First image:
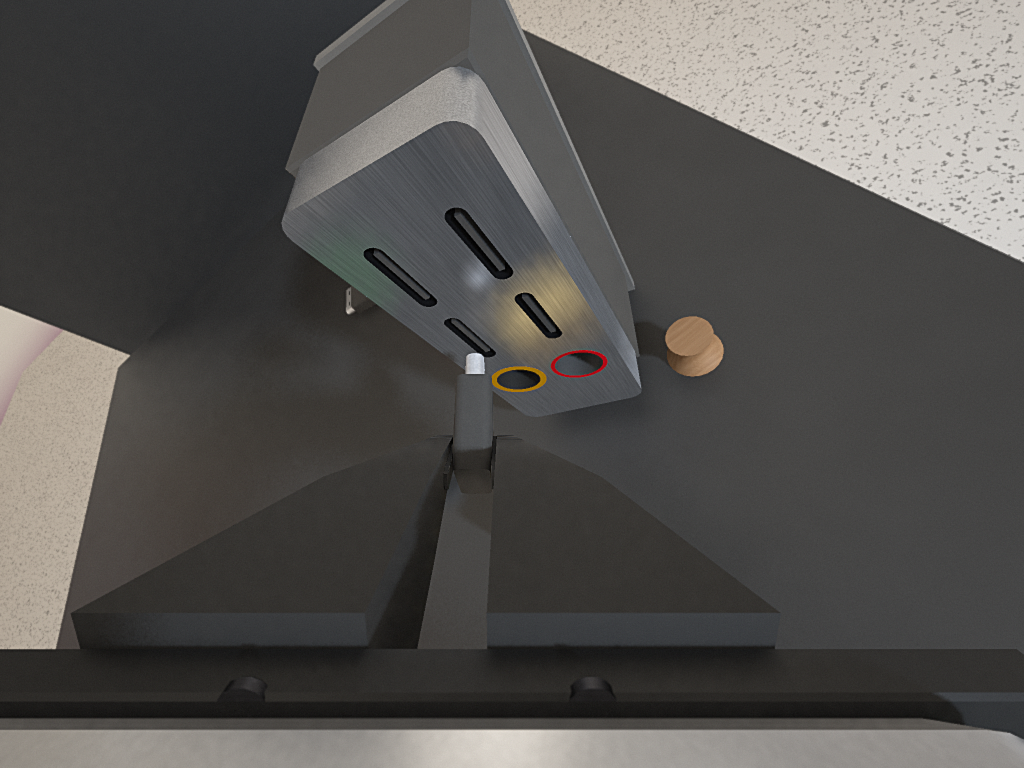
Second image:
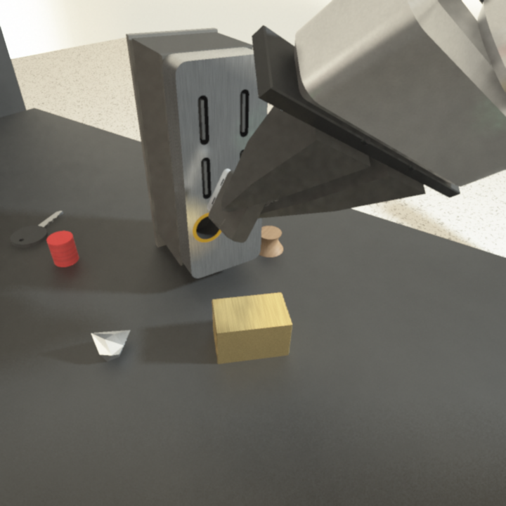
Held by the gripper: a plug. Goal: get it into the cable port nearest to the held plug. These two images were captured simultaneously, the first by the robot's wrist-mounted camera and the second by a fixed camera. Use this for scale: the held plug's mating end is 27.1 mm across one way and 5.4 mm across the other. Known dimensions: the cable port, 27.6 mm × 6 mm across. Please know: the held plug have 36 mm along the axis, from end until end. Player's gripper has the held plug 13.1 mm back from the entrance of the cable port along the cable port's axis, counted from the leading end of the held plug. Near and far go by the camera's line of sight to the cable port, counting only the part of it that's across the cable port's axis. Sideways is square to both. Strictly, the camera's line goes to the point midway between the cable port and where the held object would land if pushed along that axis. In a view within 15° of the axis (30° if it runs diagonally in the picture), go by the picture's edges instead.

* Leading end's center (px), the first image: [476, 373]
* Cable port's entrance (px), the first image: [471, 339]
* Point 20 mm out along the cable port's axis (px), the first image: [469, 392]
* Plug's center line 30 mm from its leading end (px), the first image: [474, 463]
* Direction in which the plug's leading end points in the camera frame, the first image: [-0.01, -0.88, 0.47]
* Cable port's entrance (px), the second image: [206, 178]
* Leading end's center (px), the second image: [218, 189]
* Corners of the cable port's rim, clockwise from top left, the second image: [200, 158], [210, 156], [211, 197], [202, 199]
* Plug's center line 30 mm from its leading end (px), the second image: [244, 213]
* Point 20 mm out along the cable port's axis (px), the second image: [221, 193]
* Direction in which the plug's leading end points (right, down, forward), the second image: [-0.50, -0.52, 0.69]
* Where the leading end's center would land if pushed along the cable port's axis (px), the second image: [208, 180]
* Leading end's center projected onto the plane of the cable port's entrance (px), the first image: [477, 339]
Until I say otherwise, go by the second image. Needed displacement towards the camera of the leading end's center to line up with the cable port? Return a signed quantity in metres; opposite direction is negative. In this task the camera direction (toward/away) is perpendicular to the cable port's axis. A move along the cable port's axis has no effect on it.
0.0021
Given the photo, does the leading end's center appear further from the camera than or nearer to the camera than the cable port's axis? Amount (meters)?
Further, 0.0021 m
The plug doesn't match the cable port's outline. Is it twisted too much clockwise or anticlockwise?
clockwise
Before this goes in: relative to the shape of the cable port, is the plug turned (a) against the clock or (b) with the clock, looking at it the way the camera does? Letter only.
b
